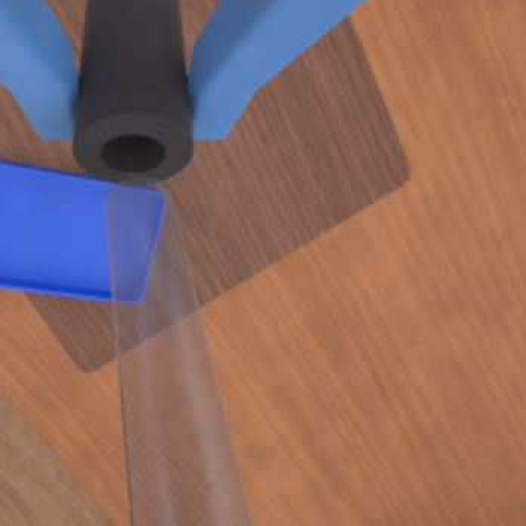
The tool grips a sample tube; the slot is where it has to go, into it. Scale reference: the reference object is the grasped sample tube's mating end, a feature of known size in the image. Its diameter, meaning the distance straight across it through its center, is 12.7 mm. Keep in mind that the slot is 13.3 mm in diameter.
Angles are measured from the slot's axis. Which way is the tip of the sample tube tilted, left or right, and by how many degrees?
Left, 6 degrees
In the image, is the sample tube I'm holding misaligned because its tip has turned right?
No
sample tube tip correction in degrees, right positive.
6
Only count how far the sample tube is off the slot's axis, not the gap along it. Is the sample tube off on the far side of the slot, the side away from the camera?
Yes
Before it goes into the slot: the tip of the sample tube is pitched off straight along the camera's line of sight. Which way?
Away from the lens
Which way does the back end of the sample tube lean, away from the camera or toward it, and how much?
Toward the camera, 16 degrees.
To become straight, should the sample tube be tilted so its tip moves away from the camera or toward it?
It should be tilted so its tip moves toward the camera.
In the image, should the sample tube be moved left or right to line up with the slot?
Left
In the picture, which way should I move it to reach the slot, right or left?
left
